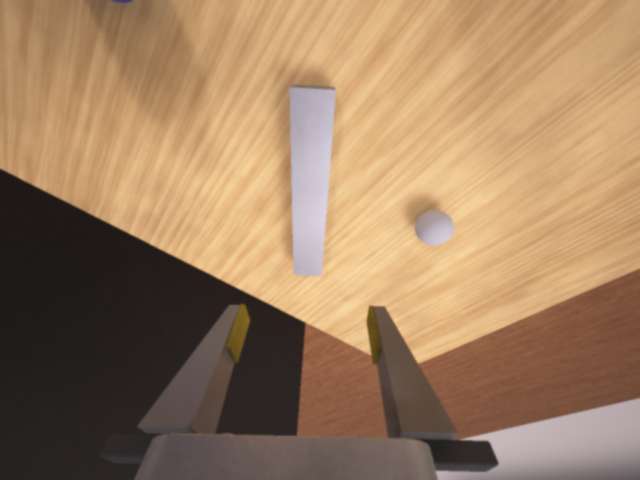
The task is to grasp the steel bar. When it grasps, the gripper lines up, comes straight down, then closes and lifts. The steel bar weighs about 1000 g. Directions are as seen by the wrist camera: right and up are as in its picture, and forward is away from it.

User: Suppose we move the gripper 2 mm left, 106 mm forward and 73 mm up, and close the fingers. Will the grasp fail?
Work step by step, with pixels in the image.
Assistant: Open fingertips: (279, 202) and (343, 202)
Their height above the table: 12 mm
Way in: clear.
The fingers overlap it by 11 mm from their tips.
Width at the pads: 31 mm
Once gripped, the pads press on it head-on.
Weight: about 1000 g
Center of mass: (310, 199), 3 mm horizontally from the middle of where it's gripped
The pads can hold that.
Answer: No.
